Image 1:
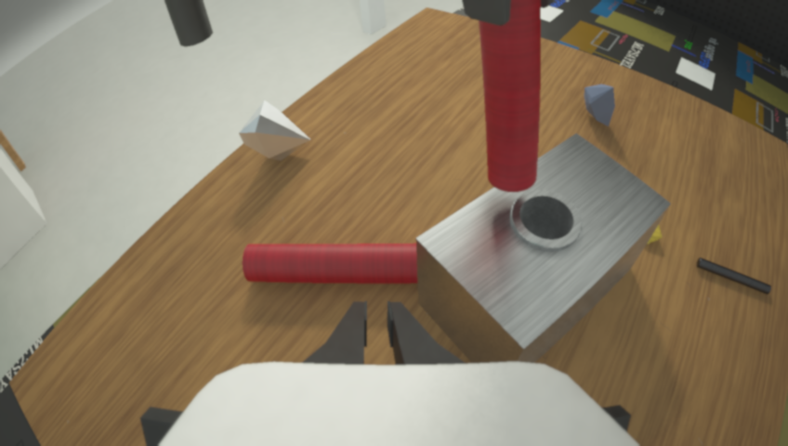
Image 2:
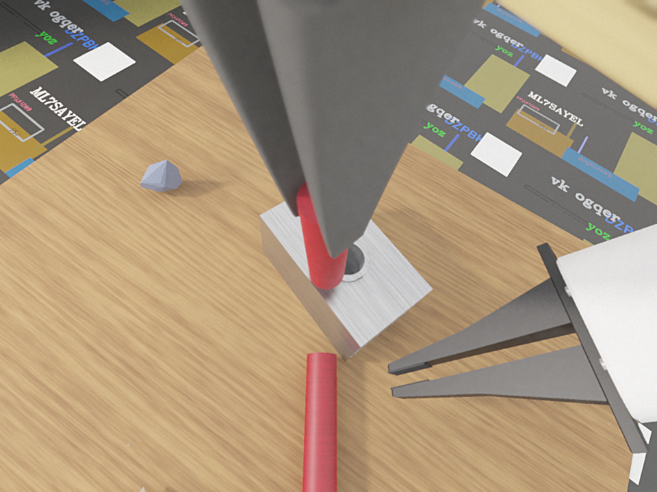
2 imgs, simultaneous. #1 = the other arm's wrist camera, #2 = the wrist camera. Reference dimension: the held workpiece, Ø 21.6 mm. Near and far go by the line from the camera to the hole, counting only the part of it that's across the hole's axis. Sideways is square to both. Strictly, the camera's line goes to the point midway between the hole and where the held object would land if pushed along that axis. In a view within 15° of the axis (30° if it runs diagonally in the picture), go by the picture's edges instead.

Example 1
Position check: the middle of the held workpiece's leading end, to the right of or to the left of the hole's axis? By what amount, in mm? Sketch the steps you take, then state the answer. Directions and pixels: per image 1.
Lower end at (512, 176), hole at (547, 216)
Gap along the axis ≈ 10.2 mm
Pushed straight in, it lands at (509, 191)
Its miss has a component of 43.1 px to the left
Scale that way ≈ 2.24 px/mm
Offset = 43.1 / 2.24 = 19.2 mm
Answer: Left, 19.2 mm
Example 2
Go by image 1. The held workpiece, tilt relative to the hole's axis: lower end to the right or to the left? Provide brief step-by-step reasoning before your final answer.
Lower end at (512, 176)
50 mm back along its center line: (511, 70)
If it were straight, that would be at (529, 78)
The difference has a component of 19.4 px to the left
At about 2.75 px/mm, that's 19.4 / 2.75 = 7.1 mm
Its top leans asin(7.1 / 50) = 8° that way, so its lower end points to the right
Answer: Right
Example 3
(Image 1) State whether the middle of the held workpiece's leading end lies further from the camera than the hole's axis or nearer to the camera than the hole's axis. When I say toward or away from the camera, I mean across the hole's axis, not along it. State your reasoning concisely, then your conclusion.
Image 1: lower end at (512, 176), hole at (547, 216)
Image 2: lower end at (326, 272), hole at (346, 258)
Let g be the gap along the axis, d the offset away from image 1's camera, and s the offset to the right in image 1
s ≈ -19.3 mm
In image 1 it looks 12.0 mm out along the axis: 0.66 g + 0.75 d + 0.06 s = 12.0
In image 2 it looks -8.1 mm across the axis (right is positive): -1.0 d - 0.02 s = -8.1
Solving: g = 10.3 mm, d = 8.5 mm
Answer: Further
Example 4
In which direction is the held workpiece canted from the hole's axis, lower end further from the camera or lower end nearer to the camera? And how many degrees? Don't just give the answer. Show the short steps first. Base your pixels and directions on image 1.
Lower end at (512, 176)
50 mm back along its center line: (511, 70)
If it were straight, that would be at (529, 78)
The difference has a component of 5.4 px further from the camera
At about 1.43 px/mm, that's 5.4 / 1.43 = 3.8 mm
Its top leans asin(3.8 / 50) = 4° that way, so its lower end points nearer to the camera
Answer: Nearer, 4 degrees
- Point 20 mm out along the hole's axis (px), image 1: (557, 185)
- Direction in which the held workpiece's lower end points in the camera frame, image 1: [0.16, 0.70, 0.69]
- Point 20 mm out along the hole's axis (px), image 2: (352, 244)
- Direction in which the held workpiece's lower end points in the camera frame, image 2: [0.00, 0.36, 0.93]
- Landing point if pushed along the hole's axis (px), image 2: (324, 278)
